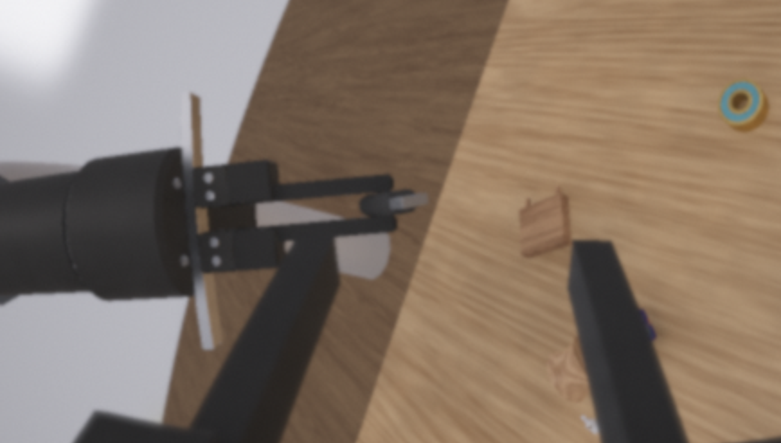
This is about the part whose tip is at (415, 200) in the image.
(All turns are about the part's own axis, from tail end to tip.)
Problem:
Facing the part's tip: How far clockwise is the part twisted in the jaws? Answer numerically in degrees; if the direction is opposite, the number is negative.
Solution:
-5
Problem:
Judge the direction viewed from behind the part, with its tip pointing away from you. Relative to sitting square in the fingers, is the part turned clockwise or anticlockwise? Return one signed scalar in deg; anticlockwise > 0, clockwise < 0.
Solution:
-5
